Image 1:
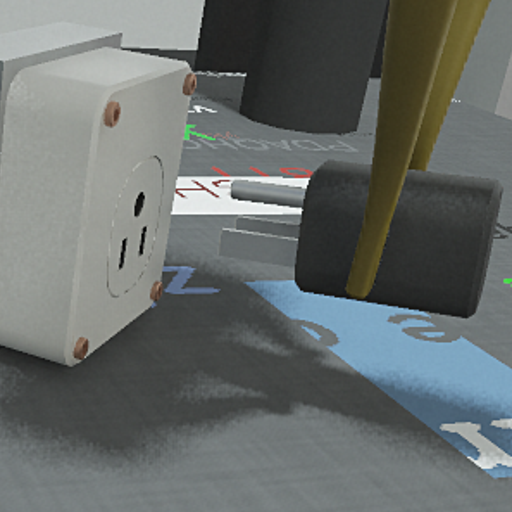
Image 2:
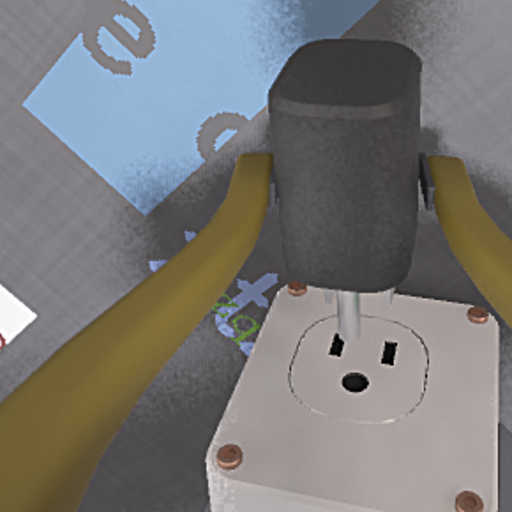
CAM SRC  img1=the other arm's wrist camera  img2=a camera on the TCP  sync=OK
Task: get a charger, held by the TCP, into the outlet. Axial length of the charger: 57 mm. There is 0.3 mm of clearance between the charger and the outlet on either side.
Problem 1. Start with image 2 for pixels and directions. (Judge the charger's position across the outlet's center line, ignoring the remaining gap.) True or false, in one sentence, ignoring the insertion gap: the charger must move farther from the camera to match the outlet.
True, it must move farther from the camera.
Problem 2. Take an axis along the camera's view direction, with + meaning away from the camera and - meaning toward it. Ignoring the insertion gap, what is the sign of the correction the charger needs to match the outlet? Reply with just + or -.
+
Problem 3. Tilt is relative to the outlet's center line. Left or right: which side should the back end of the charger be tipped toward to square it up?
Right
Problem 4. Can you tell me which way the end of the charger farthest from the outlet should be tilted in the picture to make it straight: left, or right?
Right
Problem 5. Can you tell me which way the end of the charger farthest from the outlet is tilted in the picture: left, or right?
Left
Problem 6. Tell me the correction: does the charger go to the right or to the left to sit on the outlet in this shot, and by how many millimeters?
To the right, 1.3 millimeters
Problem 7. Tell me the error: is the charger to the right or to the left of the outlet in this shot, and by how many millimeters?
To the left, 1.3 millimeters
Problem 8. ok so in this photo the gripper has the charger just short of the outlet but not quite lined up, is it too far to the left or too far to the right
too far to the left
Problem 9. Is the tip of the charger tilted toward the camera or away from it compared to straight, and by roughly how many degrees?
Away from the camera, 4°
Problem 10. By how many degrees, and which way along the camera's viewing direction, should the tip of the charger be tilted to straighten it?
4° toward the camera
